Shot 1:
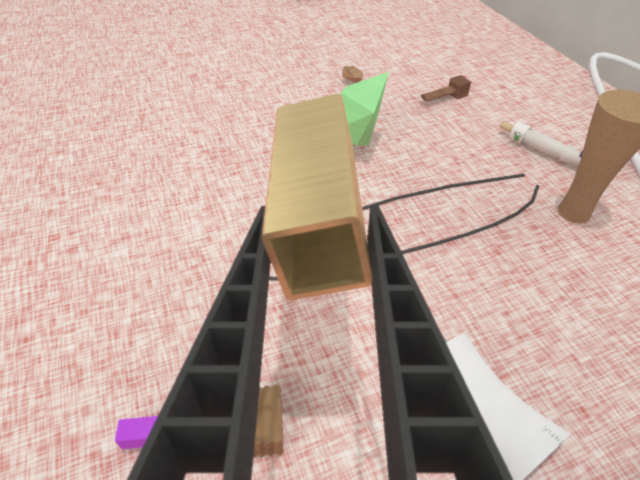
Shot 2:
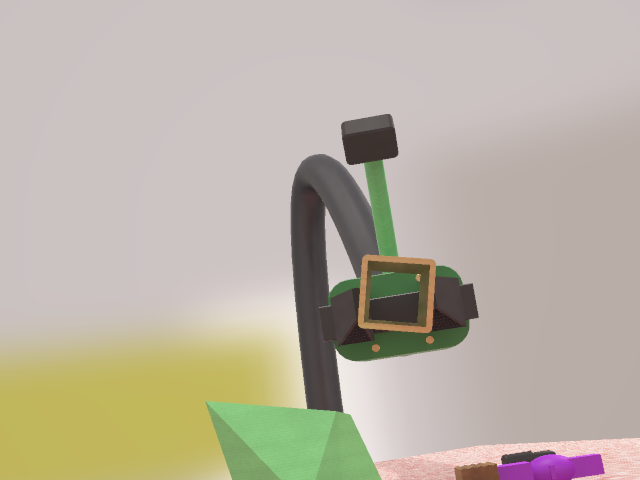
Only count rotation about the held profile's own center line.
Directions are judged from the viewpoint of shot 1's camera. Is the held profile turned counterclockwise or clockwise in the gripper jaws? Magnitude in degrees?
counterclockwise, 13.2 degrees

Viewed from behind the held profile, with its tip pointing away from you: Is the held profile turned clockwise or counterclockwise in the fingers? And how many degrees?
counterclockwise, 13.2 degrees

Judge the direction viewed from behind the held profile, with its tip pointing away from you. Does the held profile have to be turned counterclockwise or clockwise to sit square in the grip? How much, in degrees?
clockwise, 13.2 degrees
